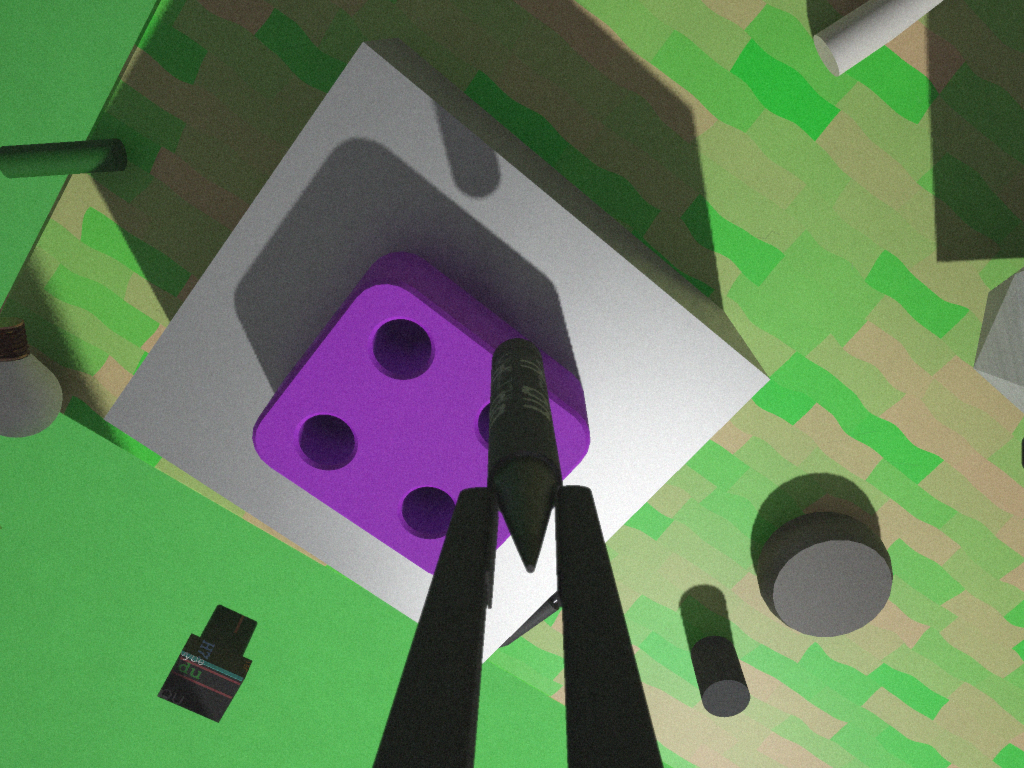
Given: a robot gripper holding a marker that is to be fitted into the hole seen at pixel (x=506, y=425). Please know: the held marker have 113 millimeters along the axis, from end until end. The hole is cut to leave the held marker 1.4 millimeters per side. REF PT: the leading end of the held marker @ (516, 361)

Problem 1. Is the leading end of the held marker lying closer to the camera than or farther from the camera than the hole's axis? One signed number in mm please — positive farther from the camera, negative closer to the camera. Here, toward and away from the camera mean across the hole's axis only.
-23
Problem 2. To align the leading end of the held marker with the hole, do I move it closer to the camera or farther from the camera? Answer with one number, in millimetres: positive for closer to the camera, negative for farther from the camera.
-23
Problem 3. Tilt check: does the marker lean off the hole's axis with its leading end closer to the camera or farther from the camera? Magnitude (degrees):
farther, 5°
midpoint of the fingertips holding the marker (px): (525, 500)
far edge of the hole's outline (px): (505, 451)
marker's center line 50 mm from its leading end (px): (521, 424)
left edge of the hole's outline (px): (477, 424)
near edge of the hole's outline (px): (507, 399)
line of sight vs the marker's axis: 16°
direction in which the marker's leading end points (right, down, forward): [-0.01, -0.30, 0.95]
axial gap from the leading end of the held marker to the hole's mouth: 7 mm
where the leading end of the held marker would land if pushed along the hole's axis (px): (517, 352)
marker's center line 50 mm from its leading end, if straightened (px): (514, 443)
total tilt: 6°
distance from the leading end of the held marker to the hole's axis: 23 mm
